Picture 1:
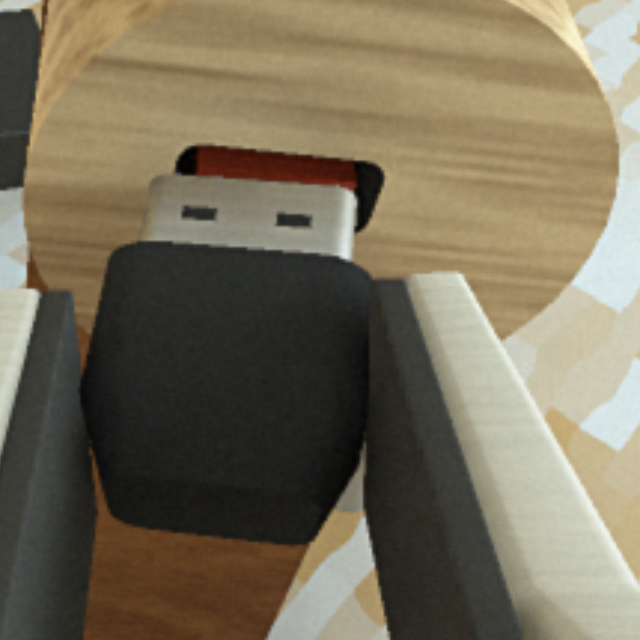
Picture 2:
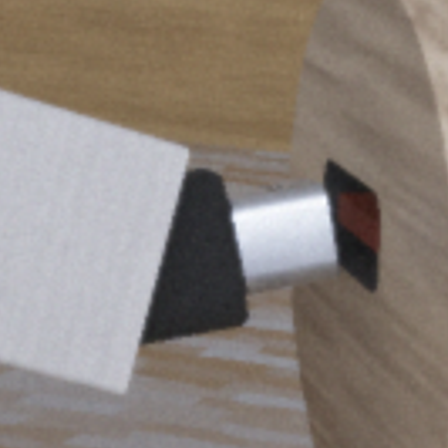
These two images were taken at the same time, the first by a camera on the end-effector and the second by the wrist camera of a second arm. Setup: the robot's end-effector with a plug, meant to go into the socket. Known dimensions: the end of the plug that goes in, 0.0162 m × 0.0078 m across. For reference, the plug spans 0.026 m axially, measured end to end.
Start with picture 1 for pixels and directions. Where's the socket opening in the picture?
x=275, y=192
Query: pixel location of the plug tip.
x=252, y=209
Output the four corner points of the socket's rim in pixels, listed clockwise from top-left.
x=179, y=141, x=391, y=163, x=363, y=238, x=165, y=218
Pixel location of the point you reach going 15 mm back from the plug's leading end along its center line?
x=229, y=372
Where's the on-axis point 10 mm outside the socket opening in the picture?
x=283, y=283
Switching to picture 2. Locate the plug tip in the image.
x=323, y=226
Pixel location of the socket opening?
x=350, y=224
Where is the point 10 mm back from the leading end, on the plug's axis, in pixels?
x=206, y=248
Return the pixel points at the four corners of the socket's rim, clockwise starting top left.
x=324, y=154, x=381, y=195, x=378, y=299, x=322, y=250
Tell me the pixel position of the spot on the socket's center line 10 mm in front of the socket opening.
x=233, y=229
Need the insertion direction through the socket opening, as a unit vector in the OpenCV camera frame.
[0.96, -0.09, 0.27]
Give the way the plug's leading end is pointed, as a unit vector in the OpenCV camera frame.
[0.98, -0.20, 0.08]
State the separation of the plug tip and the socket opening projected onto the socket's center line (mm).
2
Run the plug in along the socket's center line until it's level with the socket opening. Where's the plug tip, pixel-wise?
x=344, y=225
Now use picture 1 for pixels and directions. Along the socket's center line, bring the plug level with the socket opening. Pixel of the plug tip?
x=251, y=194
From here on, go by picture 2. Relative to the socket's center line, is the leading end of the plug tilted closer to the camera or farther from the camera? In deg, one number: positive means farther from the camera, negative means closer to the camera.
-9
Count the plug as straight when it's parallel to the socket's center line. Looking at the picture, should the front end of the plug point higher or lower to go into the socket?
lower
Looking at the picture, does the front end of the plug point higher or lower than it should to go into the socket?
higher
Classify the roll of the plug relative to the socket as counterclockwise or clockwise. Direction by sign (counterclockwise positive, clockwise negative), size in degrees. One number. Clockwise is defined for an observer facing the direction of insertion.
11
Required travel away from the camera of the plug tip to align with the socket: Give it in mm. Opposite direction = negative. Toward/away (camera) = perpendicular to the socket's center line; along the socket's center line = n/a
-2
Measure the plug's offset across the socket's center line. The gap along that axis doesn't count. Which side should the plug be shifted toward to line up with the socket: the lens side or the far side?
the lens side
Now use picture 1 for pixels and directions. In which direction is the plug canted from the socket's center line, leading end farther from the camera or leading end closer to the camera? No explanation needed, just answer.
Closer
